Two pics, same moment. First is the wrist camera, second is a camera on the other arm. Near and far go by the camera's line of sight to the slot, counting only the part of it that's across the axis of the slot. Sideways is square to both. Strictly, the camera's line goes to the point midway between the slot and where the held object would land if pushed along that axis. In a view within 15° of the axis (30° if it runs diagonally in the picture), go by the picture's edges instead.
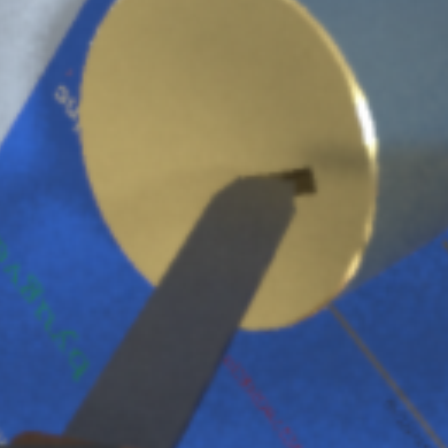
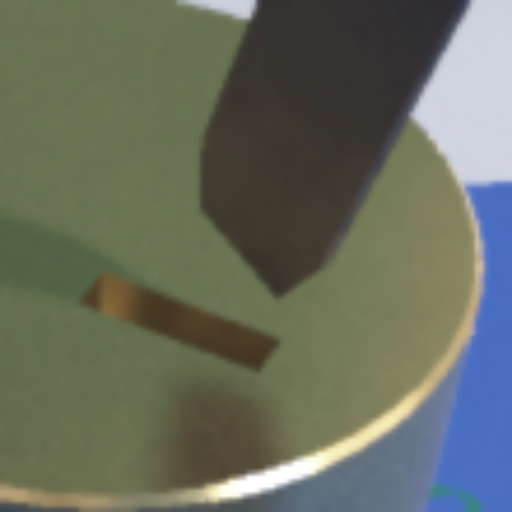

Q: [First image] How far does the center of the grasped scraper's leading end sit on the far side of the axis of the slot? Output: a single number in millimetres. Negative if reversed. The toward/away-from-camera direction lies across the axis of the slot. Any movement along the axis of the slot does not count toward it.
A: -4.4

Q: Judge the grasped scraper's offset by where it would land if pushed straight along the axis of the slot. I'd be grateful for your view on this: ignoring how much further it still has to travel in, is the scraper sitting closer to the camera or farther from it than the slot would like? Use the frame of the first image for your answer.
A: closer

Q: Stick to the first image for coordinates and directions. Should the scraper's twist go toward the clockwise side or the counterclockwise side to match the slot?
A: counterclockwise

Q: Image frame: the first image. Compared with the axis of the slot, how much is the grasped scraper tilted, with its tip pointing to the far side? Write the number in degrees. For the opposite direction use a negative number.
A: 13

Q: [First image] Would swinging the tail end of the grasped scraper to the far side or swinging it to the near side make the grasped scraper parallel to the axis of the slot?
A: far side

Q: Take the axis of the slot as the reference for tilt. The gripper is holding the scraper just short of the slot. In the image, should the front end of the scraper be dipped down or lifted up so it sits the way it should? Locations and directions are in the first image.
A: down

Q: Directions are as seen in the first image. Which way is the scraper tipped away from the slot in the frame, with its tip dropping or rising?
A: rising

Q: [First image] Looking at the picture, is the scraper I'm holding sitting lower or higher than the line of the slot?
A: higher

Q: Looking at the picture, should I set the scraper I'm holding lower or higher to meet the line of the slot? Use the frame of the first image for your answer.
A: lower
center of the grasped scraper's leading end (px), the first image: (266, 181)
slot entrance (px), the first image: (276, 185)
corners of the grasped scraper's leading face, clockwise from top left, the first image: (238, 176), (294, 181), (294, 185), (238, 180)
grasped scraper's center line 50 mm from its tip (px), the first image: (169, 353)
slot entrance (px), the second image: (179, 321)
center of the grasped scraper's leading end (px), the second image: (242, 251)
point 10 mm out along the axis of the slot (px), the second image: (192, 224)
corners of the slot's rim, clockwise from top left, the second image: (102, 271), (282, 339), (258, 372), (77, 303)
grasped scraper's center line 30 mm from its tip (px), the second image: (342, 38)
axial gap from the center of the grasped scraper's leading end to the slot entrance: 7.3 mm
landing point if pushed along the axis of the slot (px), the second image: (232, 321)
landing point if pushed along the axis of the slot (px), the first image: (290, 170)

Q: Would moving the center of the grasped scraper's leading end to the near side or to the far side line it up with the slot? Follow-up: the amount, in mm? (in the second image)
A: near side, 0.7 mm
